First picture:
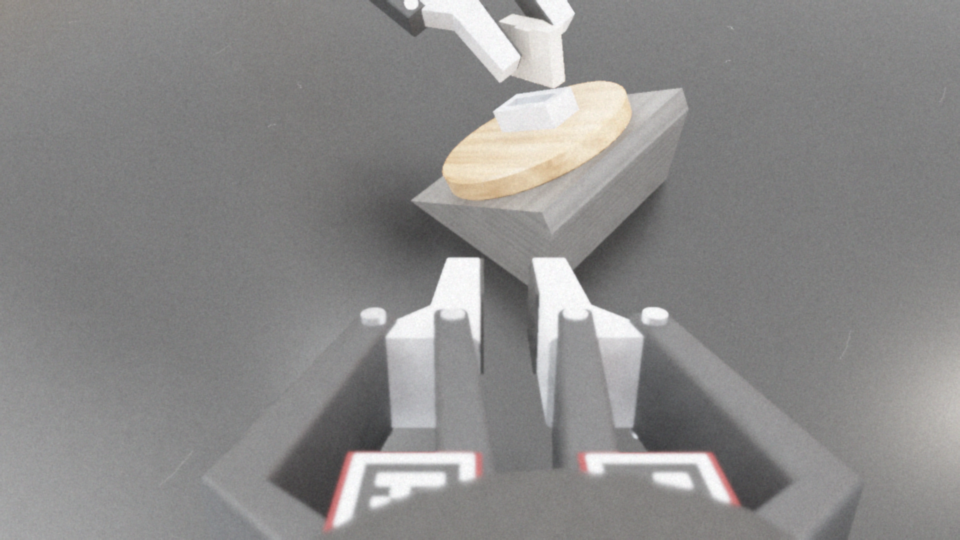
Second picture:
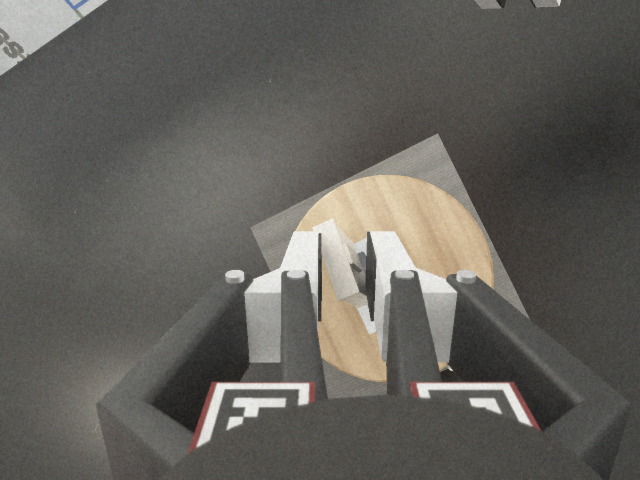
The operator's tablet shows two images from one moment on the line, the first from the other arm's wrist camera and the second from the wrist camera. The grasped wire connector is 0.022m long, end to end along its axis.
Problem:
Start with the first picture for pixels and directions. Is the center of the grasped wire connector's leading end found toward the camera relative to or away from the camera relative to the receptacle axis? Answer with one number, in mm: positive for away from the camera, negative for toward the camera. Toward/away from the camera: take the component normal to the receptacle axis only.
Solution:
-3.6
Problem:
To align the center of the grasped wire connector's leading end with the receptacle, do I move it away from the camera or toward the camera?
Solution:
Away
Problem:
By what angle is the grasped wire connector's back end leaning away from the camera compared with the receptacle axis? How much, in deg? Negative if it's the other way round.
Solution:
-13.6
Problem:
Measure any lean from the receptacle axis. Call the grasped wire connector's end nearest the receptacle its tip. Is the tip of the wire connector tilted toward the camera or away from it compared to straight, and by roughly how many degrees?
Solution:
Away from the camera, 13.6°
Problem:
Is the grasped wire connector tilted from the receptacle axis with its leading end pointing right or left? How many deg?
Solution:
14.0° left
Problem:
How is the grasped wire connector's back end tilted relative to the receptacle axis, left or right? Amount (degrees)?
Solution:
14.0° right
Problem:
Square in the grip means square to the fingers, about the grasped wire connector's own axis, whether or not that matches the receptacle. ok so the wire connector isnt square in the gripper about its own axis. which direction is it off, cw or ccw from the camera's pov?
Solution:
ccw
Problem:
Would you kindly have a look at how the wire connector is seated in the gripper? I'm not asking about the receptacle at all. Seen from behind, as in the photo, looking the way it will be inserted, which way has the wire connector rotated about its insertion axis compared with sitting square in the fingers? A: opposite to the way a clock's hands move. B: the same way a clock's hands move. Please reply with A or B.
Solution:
A
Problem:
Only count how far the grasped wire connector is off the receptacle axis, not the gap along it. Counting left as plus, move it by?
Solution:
5.6 mm
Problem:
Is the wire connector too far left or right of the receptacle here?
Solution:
right
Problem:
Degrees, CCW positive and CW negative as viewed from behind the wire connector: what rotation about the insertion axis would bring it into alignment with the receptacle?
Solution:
2.0°
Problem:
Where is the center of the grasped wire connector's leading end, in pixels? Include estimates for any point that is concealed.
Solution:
(536, 78)
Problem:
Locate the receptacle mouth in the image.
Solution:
(530, 99)
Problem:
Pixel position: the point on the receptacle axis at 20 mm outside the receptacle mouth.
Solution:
(510, 53)
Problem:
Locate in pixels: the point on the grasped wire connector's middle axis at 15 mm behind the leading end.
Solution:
(532, 40)
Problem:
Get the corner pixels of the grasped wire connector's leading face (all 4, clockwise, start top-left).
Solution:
(509, 75), (520, 68), (565, 81), (553, 88)
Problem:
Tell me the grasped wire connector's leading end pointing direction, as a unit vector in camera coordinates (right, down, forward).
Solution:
[0.18, 0.72, 0.67]
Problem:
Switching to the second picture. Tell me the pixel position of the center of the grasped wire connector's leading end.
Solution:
(354, 273)
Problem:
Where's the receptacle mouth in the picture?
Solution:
(368, 285)
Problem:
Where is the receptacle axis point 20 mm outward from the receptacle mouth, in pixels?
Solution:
(364, 291)
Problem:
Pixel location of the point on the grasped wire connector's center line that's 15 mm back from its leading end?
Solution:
(341, 263)
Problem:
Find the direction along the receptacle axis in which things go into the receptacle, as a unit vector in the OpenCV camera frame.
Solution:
[0.17, 0.00, 0.98]
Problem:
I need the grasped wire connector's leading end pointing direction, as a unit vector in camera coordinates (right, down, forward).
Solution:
[0.34, 0.28, 0.90]
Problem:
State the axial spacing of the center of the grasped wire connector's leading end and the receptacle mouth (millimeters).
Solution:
7.7
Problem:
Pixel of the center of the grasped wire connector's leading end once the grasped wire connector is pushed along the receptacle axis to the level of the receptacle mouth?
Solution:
(356, 271)
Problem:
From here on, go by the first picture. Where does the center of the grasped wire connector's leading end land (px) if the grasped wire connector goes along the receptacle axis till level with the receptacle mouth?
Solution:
(543, 96)
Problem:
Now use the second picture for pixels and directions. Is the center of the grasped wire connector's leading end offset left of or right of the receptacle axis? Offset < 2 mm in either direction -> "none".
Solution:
Left
